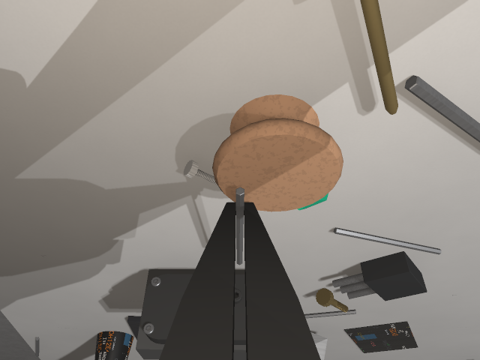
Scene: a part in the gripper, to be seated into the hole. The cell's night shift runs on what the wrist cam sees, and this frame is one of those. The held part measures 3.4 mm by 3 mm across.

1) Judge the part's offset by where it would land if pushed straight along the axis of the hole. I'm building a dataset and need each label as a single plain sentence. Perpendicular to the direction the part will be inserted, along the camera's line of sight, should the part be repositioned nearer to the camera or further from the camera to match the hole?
It should be repositioned nearer to the camera.
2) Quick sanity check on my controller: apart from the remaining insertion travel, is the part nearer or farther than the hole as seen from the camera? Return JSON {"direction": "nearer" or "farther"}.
{"direction": "farther"}
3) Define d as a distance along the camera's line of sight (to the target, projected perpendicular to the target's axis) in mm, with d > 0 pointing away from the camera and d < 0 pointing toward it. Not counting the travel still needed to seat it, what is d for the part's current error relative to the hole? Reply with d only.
1
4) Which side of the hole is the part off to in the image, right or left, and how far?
Right, 2 mm
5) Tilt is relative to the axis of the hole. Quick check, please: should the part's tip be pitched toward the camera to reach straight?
Yes
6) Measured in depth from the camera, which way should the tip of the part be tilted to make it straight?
Toward the camera
